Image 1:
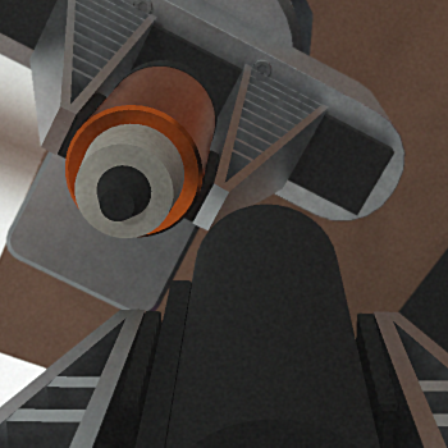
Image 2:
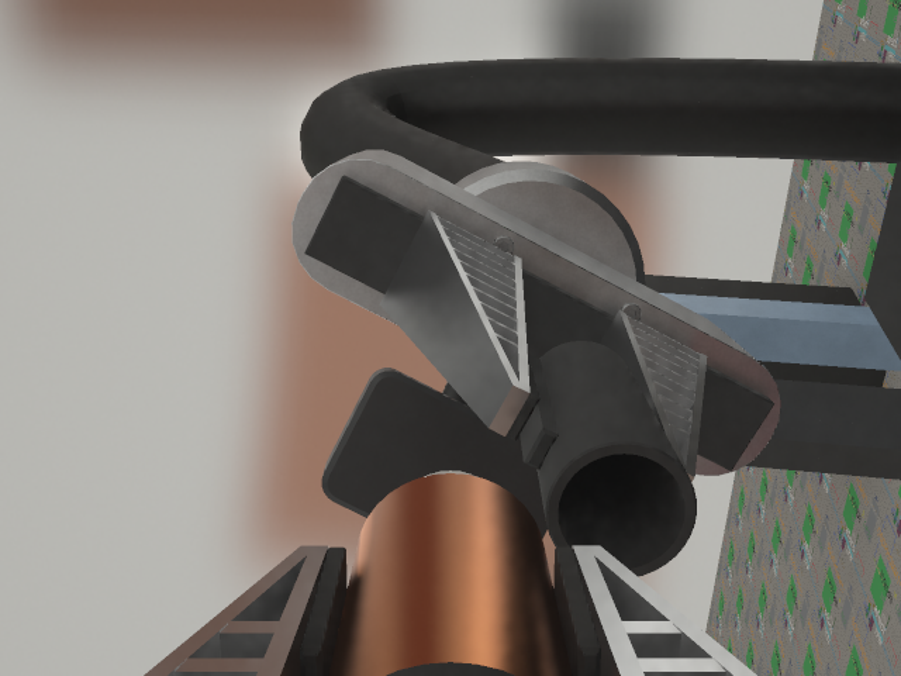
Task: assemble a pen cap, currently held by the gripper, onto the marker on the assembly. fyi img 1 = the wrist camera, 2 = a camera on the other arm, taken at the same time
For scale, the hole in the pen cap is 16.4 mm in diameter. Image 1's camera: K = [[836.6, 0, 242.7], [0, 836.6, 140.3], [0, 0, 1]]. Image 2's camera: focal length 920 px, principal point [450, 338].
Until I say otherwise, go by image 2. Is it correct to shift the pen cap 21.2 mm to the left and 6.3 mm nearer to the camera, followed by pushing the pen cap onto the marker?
Yes. It's already straight, so go ahead.
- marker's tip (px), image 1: [116, 205]
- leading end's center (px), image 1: [266, 270]
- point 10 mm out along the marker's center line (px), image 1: [103, 231]
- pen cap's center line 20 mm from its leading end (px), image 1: [268, 346]
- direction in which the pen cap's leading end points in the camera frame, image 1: [0.01, -0.28, 0.96]
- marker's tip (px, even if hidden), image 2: [450, 504]
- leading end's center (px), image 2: [621, 512]
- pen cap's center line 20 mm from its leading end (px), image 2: [600, 453]
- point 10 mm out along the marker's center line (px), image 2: [450, 474]
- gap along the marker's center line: 0.9 mm
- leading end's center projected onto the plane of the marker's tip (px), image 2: [622, 515]
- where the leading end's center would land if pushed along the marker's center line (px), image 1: [266, 267]

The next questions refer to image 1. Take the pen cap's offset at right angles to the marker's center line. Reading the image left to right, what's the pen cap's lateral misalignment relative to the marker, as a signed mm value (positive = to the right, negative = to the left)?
+21.7 mm

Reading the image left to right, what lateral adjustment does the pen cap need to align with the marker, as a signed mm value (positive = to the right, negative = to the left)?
-21.7 mm

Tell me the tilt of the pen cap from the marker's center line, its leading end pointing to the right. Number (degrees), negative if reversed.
-1

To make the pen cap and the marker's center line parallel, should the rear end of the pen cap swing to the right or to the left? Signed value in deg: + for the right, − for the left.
-1

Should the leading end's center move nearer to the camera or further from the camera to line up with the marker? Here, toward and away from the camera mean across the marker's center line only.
nearer

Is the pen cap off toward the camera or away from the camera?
away from the camera
